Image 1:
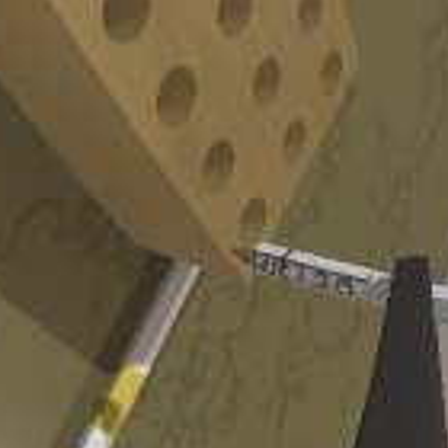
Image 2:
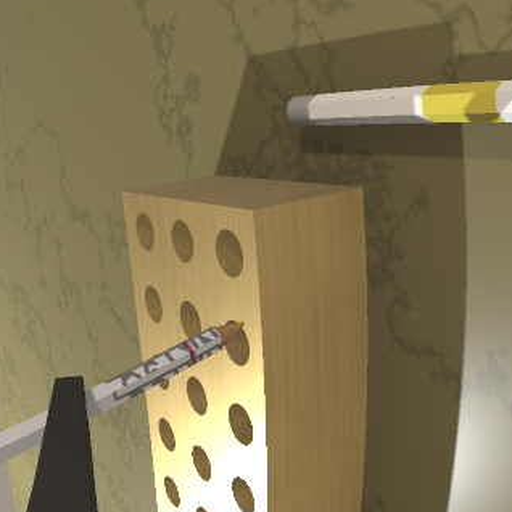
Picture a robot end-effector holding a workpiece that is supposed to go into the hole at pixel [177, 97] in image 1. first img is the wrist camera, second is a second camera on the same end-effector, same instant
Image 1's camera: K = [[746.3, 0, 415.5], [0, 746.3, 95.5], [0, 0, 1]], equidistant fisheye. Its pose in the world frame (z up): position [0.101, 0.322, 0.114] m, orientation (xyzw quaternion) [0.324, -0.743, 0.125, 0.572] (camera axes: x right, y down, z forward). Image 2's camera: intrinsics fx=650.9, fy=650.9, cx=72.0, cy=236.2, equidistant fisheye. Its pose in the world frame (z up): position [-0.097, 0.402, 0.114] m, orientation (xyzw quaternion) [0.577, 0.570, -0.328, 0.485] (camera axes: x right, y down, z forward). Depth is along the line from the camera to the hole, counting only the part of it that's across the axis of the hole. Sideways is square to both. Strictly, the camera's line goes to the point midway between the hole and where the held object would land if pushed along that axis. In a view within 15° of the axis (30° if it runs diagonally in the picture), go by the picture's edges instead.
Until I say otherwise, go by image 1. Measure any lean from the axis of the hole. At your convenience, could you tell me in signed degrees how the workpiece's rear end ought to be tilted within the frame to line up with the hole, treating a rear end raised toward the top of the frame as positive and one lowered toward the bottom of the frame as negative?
-3°

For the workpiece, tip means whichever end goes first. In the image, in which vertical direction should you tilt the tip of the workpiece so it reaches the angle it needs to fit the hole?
Up

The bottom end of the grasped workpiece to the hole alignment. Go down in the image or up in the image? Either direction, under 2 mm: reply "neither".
up

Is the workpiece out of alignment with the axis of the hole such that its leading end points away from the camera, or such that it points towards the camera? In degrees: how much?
11° away

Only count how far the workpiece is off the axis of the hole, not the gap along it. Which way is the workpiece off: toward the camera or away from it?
Away from the camera, 27.5 mm.

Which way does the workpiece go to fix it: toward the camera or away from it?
Toward the camera, 27.5 mm.
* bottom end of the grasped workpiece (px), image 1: (229, 248)
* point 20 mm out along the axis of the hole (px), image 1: (258, 116)
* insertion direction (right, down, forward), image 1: [-0.93, -0.19, 0.31]
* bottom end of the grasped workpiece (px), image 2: (244, 322)
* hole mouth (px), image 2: (240, 424)
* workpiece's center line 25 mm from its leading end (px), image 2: (161, 367)
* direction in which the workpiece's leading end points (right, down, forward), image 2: [0.88, -0.37, 0.31]
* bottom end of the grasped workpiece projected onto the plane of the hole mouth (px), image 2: (264, 316)
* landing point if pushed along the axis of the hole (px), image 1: (207, 241)

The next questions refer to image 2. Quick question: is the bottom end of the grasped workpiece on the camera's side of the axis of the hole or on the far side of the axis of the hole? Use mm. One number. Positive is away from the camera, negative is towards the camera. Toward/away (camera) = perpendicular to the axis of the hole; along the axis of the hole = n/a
-29.9

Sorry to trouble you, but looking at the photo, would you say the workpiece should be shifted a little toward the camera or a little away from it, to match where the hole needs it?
away
